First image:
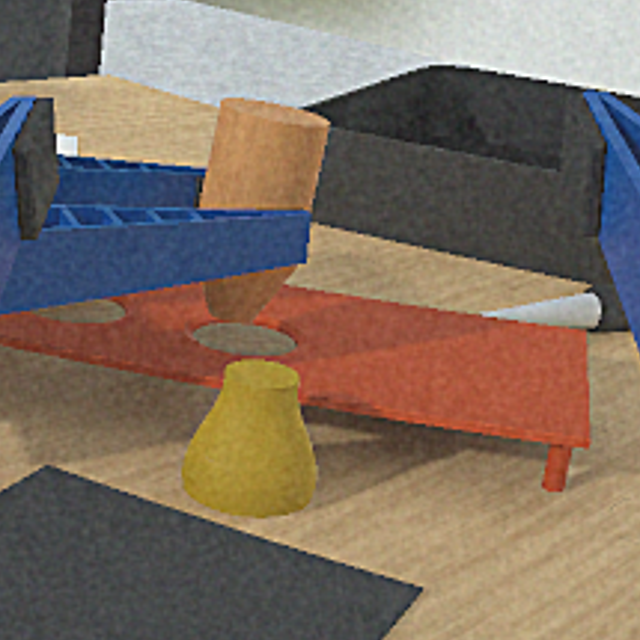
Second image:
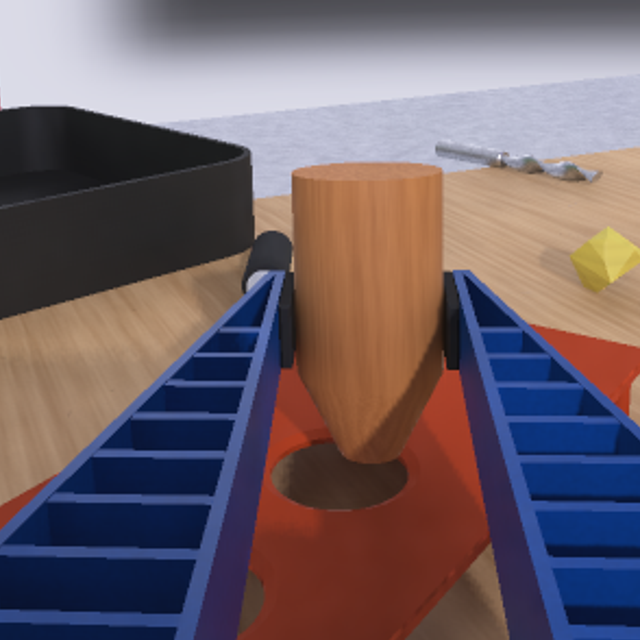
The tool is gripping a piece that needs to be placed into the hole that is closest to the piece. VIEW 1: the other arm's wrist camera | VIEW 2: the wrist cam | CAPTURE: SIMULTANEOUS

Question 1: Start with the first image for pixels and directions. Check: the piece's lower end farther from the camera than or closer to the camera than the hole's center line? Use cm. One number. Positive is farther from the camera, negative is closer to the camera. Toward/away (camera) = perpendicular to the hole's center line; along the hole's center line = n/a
-0.77
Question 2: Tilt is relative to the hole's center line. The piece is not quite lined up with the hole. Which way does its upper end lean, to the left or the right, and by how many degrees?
To the right, 5.5°
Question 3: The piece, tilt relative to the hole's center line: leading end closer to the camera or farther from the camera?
closer
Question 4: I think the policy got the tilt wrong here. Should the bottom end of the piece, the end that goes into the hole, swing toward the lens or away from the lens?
away
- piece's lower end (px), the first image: (230, 315)
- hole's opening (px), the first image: (245, 333)
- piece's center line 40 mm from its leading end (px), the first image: (267, 147)
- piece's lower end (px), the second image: (371, 450)
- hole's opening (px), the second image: (339, 465)
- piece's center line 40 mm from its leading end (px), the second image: (367, 220)
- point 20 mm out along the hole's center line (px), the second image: (337, 363)
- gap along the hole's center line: 0.67 cm
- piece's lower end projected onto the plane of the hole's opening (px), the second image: (371, 485)
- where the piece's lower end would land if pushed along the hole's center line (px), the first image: (227, 342)
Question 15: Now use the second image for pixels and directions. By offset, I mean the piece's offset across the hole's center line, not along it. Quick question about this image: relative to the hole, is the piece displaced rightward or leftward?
It's displaced rightward.
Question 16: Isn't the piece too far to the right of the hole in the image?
Yes
